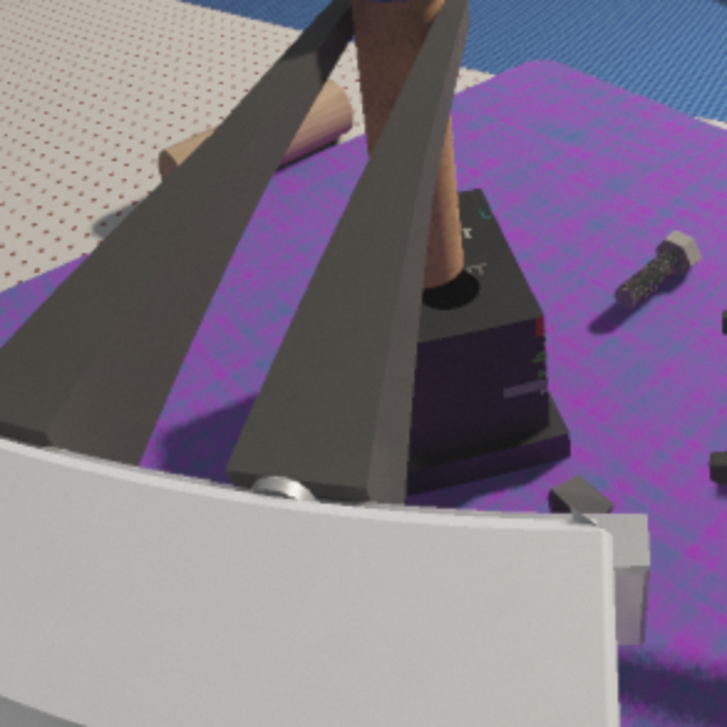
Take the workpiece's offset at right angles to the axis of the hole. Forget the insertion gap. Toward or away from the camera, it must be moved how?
Away from the camera

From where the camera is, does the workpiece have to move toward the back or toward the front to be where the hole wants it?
back

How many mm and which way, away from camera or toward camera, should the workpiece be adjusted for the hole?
33 mm away from the camera.

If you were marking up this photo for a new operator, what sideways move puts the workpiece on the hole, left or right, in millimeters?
Right, 5 mm

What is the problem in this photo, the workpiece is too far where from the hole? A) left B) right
A
